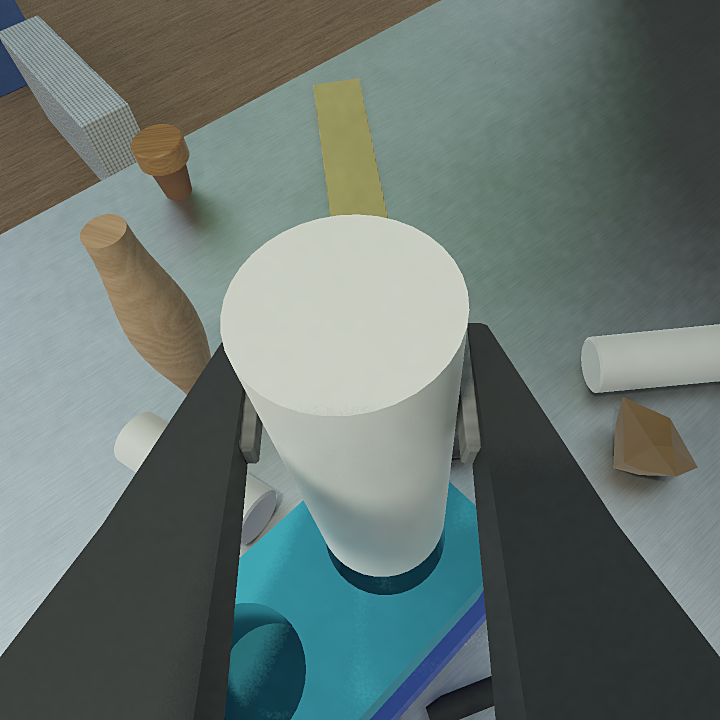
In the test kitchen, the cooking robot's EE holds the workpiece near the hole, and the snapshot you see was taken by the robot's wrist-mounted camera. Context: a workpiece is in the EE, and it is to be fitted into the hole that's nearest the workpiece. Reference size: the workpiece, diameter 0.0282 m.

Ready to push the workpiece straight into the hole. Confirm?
Yes. It's lined up and straight, so push it straight in.
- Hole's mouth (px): (384,531)
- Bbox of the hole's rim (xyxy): [325, 475, 444, 594]
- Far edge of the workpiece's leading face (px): (374,460)
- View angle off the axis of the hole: 15 degrees
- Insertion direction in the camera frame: [0.08, 0.52, 0.85]
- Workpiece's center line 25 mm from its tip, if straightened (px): (375,472)
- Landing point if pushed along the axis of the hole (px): (384,531)
